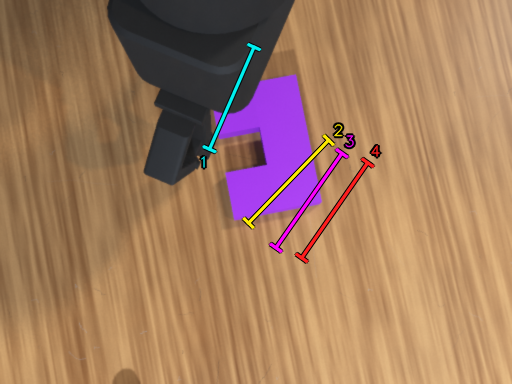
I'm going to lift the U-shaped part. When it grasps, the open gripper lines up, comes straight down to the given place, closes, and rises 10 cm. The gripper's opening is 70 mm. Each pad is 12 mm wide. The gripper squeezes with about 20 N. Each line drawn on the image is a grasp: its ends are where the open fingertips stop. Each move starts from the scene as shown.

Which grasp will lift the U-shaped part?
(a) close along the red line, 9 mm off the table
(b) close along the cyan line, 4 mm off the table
(b)
